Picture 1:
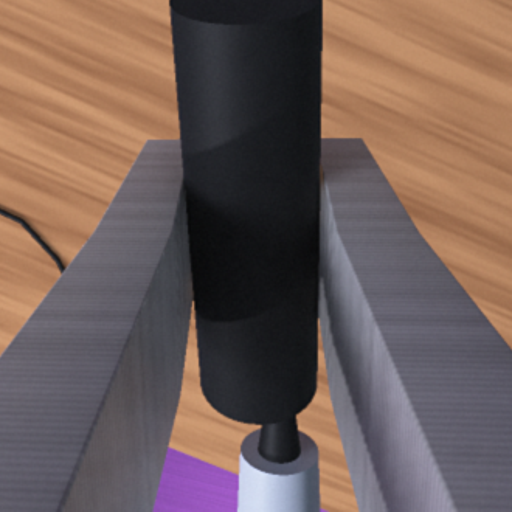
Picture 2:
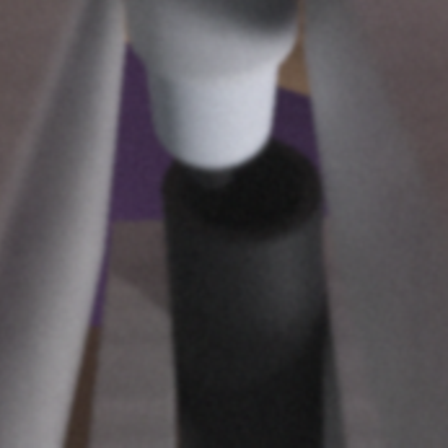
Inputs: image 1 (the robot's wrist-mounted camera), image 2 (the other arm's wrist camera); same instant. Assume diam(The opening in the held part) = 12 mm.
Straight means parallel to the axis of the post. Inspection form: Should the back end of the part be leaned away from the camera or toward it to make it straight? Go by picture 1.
The back end should be leaned 14° away from the camera.
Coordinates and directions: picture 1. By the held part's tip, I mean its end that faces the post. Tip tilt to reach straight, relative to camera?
14° toward the camera.
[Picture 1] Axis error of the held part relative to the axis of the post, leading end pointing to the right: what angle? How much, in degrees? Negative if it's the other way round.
1
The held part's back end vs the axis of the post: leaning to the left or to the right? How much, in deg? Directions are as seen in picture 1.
1° left
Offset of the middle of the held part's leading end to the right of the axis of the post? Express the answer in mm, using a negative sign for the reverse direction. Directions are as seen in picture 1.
-3
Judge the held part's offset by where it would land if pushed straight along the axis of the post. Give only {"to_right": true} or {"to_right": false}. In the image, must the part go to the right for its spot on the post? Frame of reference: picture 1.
{"to_right": true}
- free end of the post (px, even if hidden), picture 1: (279, 392)
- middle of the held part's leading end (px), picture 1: (258, 380)
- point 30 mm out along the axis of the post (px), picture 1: (281, 174)
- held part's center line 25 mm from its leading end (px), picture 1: (253, 222)
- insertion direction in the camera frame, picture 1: [0.03, 0.96, 0.27]
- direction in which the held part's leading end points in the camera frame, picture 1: [0.07, 0.87, 0.49]
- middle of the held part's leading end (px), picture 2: (241, 185)
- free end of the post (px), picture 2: (212, 173)
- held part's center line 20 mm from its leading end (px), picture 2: (247, 336)
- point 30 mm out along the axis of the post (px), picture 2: (212, 334)
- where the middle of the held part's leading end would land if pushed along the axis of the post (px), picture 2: (242, 173)
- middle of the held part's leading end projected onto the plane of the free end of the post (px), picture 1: (258, 392)
